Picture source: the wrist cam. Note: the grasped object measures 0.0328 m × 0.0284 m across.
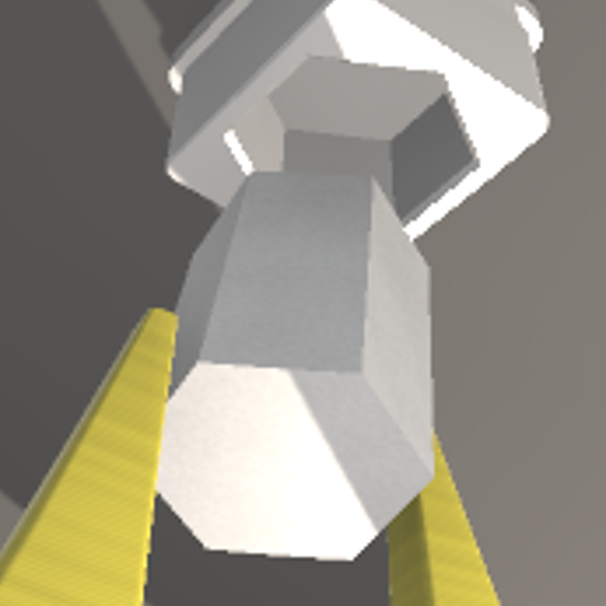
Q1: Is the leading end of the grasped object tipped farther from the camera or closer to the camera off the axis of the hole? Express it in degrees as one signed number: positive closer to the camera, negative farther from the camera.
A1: -16
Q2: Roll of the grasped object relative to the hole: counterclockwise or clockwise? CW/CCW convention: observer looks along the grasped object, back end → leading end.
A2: Counterclockwise
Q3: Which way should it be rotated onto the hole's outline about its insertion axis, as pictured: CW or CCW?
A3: CW
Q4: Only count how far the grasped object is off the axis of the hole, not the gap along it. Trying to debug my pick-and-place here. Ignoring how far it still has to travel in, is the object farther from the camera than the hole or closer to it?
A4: Farther
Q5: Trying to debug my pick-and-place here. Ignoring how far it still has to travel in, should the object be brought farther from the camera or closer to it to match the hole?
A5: Closer
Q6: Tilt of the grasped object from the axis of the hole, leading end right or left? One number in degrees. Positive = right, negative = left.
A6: 3
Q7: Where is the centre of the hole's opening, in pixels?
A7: [354, 151]
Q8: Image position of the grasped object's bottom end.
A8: [310, 262]
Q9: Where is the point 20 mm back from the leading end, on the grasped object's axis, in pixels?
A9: [297, 346]
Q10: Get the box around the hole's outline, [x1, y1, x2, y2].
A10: [237, 63, 470, 228]
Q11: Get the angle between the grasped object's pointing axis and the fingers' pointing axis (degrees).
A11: 10
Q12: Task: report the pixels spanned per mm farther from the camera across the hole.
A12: 5.2
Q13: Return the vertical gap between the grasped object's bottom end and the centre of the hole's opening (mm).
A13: 10.0
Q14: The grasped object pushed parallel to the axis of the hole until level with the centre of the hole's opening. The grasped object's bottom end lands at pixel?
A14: [311, 211]
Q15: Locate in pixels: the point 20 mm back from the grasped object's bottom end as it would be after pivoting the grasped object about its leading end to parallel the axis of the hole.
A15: [306, 376]
